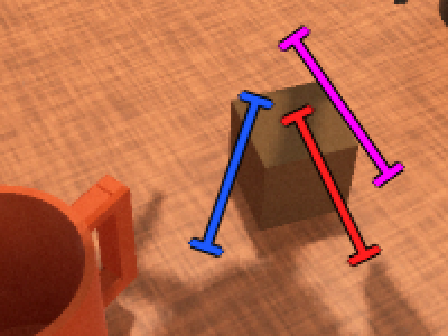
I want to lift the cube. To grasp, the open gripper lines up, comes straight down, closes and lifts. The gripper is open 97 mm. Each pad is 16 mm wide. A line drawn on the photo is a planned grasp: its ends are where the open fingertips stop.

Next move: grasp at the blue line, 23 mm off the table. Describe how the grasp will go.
It slips out as the fingers close.
